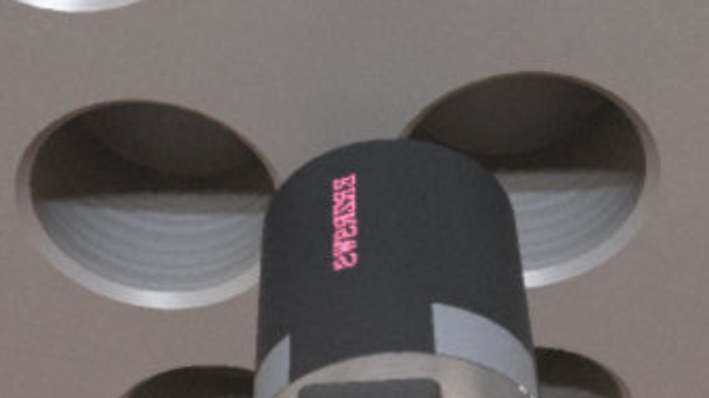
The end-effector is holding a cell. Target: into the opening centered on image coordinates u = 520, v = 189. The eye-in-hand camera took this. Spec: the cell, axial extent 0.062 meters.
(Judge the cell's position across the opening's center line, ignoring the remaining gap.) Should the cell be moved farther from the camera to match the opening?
Yes
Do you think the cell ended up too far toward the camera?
Yes
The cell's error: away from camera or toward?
Toward the camera.
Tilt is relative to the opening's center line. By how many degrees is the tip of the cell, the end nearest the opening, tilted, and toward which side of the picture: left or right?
2° to the left
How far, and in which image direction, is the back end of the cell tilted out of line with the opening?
2° to the right
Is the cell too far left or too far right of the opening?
left
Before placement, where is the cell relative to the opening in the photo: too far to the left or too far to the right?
It's too far to the left.
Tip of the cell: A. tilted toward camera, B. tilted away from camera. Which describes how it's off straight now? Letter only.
A
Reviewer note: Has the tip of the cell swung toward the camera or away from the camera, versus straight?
The tip has swung 2° toward the camera.
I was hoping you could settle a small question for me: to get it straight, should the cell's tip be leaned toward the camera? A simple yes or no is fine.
No
